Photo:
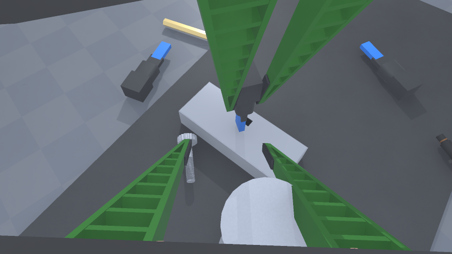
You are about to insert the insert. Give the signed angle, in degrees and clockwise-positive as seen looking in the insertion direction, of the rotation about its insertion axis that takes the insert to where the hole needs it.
-35°
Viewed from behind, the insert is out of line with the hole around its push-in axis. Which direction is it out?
Clockwise
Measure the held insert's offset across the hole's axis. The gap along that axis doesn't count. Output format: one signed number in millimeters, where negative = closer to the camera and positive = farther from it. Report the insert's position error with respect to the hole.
-7
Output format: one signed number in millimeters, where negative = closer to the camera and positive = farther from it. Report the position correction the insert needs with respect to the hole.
7
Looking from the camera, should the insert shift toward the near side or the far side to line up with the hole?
Far side
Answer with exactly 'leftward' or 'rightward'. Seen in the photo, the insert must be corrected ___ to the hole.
rightward
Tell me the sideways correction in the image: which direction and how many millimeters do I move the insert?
Right, 3 mm
